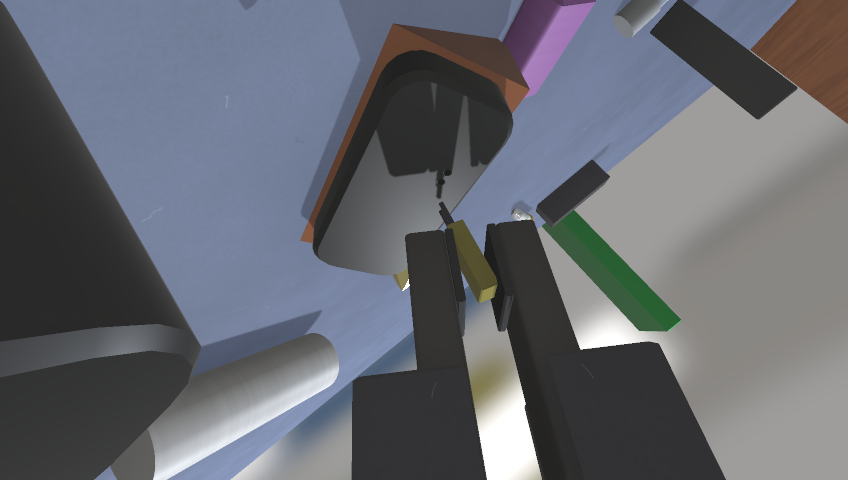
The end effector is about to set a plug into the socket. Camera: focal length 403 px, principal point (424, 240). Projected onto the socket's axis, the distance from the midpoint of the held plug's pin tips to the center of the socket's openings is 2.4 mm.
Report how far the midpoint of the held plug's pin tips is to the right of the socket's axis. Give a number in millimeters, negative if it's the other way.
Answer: -2.4

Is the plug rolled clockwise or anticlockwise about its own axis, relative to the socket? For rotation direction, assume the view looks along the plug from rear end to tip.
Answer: anticlockwise

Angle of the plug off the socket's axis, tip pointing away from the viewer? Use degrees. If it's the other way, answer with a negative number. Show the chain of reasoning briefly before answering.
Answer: If it were straight, the plug would be seen about 47° from end-on
It's seen about 58° from end-on
Its rear end leans 58 - 47 = 11° away from the viewer, so its tip points toward the viewer
Answer: -11

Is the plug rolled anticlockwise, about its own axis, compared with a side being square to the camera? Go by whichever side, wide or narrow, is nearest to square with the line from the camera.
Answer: no

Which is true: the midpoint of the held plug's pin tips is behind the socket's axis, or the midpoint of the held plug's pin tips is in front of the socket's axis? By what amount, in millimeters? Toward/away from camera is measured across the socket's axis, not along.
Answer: 8.1 mm behind

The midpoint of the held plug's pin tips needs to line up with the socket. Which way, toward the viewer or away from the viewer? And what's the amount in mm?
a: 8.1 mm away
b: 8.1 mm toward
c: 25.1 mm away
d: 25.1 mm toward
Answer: b

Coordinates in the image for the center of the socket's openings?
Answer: (444, 177)

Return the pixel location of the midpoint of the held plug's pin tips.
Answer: (441, 207)

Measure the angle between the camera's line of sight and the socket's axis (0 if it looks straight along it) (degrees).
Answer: 43

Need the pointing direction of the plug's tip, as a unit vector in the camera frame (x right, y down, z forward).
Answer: [-0.39, -0.78, 0.49]

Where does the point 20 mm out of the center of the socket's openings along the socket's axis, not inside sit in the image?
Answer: (456, 236)

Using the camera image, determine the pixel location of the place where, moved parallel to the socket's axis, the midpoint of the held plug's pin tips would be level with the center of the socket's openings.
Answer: (439, 201)
